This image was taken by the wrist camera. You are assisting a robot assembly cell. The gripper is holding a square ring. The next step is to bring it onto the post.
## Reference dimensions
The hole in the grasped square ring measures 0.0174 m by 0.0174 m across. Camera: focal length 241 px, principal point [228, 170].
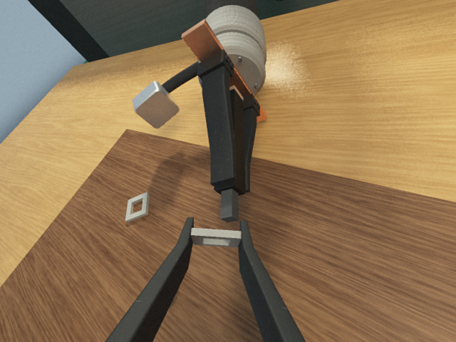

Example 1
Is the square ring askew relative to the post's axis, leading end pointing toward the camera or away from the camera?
toward

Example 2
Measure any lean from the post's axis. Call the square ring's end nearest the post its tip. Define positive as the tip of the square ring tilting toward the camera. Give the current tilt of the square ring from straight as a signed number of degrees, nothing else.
3.2

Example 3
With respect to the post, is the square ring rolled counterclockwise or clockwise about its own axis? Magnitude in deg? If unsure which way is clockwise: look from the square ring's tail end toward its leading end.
34.6° clockwise

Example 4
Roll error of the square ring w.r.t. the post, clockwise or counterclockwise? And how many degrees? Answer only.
34.6° clockwise
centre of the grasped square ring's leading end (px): [216, 235]
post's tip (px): [229, 219]
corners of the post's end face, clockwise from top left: [220, 218], [231, 216], [238, 220], [227, 222]
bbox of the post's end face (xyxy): [220, 216, 238, 222]
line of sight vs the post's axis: 70.4°
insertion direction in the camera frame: [0.01, -0.86, 0.52]
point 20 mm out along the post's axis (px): [229, 249]

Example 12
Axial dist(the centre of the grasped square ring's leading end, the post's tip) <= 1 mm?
no
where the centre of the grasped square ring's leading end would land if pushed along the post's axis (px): [217, 216]
